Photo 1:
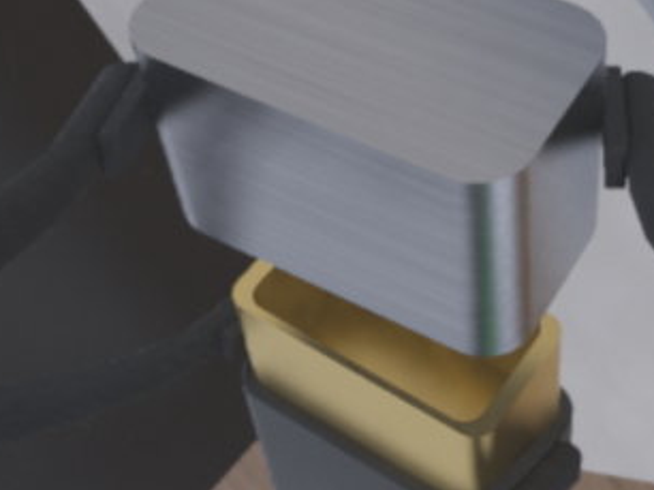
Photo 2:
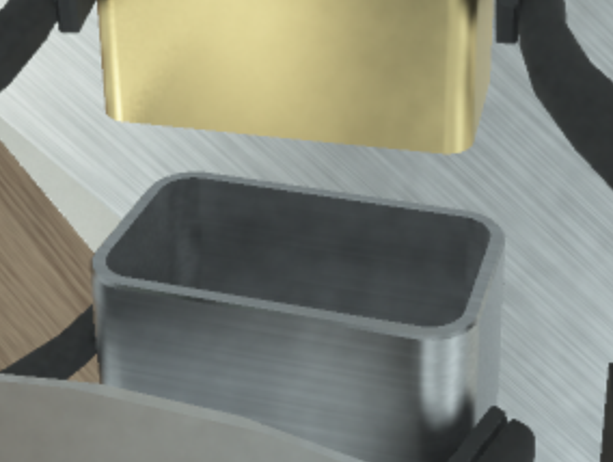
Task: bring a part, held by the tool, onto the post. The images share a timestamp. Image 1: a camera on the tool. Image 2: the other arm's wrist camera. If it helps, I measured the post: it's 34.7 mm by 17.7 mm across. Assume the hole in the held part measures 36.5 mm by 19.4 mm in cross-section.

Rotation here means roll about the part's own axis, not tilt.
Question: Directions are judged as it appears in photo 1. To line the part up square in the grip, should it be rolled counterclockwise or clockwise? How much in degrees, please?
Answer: 26° counterclockwise
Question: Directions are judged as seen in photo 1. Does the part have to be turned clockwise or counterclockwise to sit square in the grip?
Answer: Counterclockwise
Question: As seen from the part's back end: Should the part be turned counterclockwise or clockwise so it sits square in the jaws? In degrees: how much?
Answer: 26° counterclockwise
